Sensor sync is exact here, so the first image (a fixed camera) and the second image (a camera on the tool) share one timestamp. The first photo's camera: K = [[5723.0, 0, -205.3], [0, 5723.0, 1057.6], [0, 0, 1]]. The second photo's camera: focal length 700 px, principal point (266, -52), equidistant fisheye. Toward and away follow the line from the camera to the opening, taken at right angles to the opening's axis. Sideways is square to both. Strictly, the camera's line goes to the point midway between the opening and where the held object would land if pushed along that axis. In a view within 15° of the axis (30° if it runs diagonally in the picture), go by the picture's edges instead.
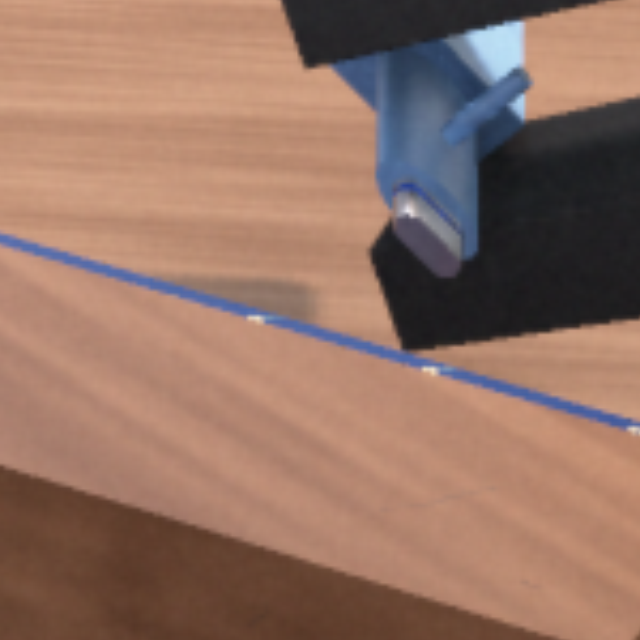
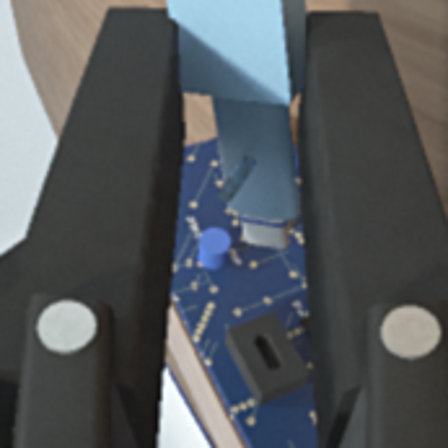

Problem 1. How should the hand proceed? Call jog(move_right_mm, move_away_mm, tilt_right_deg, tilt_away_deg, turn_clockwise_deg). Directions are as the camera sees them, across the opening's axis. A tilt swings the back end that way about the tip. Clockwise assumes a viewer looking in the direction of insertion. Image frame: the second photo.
jog(4.1, -6.6, 14, -18, 42)
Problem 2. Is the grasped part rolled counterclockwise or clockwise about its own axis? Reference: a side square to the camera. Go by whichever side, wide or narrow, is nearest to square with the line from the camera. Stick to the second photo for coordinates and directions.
clockwise
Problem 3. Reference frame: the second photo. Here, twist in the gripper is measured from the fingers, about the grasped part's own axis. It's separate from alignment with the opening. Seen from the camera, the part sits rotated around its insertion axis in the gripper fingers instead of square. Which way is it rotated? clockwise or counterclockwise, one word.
clockwise
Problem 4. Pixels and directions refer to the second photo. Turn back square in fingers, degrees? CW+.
-23°
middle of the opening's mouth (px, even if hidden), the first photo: (377, 410)
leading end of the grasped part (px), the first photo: (427, 246)
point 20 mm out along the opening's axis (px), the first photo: (476, 306)
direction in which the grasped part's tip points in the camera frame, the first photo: [-0.09, 0.58, -0.81]
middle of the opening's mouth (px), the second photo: (268, 351)
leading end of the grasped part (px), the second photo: (267, 241)
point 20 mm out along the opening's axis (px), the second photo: (280, 307)
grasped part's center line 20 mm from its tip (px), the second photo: (253, 130)
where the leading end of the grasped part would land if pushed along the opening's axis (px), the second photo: (253, 316)
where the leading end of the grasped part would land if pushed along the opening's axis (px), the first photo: (283, 391)
